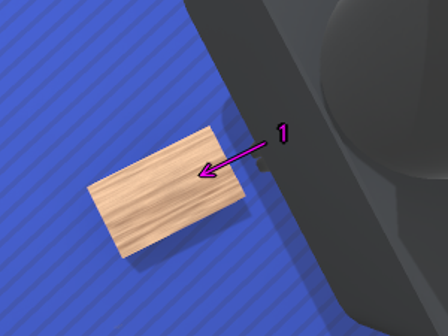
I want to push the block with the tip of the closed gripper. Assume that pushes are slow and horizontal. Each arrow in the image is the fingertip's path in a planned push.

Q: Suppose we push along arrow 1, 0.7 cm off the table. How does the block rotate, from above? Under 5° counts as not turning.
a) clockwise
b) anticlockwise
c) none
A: c
